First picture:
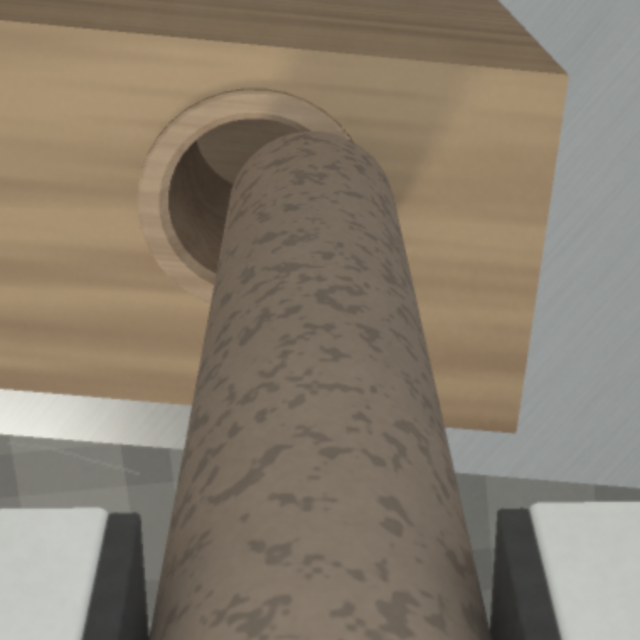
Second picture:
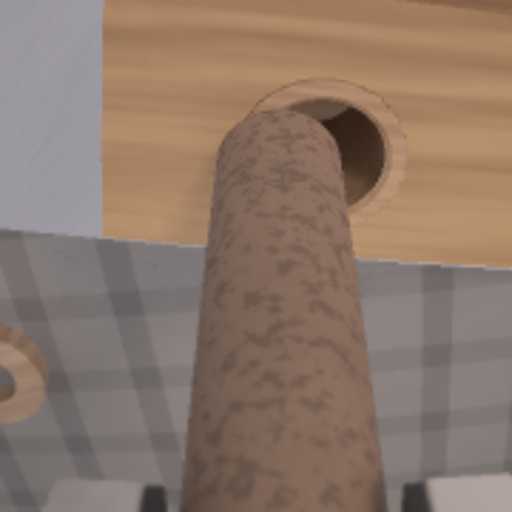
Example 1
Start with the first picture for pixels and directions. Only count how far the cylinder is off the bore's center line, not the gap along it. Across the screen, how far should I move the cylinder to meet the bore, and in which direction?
7.7 mm to the left
